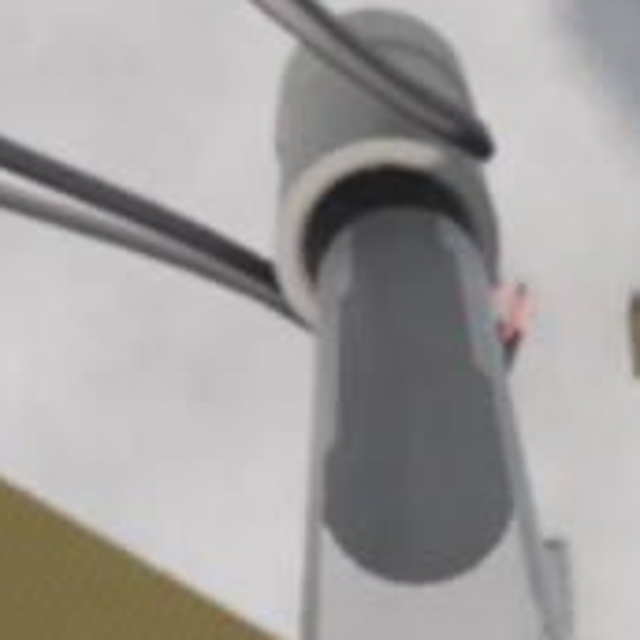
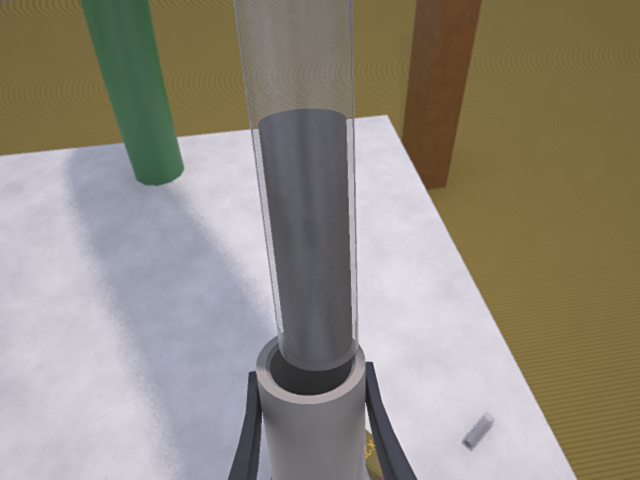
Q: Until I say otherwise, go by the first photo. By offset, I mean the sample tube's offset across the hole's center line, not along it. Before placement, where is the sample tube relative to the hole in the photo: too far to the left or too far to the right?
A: It's too far to the right.
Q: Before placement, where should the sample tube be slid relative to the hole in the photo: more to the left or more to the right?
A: It should be slid more to the left.
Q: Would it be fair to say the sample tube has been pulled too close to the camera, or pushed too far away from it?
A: pushed
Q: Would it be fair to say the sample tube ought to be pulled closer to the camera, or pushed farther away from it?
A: pulled
